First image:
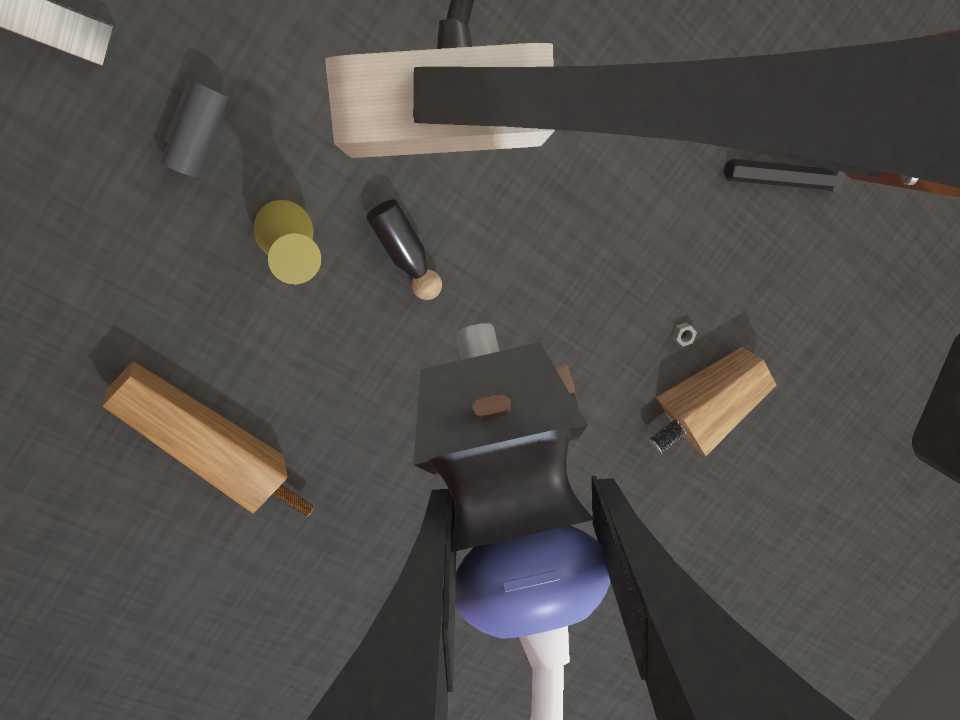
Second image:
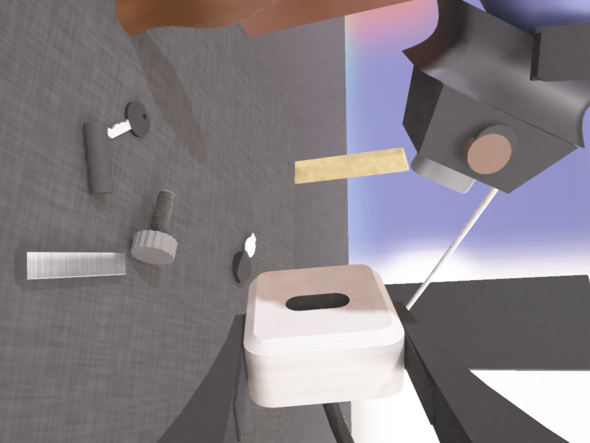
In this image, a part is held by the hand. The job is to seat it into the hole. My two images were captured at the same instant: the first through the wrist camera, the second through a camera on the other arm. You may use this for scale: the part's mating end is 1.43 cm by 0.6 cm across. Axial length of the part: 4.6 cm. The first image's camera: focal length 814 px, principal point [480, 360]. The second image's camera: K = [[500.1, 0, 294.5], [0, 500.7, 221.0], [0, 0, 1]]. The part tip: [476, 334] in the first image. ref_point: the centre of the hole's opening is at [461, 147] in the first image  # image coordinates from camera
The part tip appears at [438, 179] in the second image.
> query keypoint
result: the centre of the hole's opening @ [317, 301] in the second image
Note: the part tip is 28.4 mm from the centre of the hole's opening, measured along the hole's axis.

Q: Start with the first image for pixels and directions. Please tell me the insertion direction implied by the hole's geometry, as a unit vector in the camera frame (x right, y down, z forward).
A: [-0.06, -0.96, -0.29]
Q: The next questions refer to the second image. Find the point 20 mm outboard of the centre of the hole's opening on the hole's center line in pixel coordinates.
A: [312, 223]
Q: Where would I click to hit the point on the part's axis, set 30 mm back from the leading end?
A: [521, 48]
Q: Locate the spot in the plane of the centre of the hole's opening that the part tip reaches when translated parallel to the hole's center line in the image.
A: [434, 294]
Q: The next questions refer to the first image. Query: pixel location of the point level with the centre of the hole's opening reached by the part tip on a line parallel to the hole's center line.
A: [464, 154]
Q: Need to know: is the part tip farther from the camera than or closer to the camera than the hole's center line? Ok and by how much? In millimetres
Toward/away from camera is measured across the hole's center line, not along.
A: Closer, 28.0 mm
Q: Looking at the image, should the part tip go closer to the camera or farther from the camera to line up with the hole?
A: Farther
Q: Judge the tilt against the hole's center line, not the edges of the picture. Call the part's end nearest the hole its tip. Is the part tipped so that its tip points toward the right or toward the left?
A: Its tip points toward the left.
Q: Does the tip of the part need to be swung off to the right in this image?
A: Yes.
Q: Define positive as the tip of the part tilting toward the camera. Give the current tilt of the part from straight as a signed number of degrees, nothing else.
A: -28
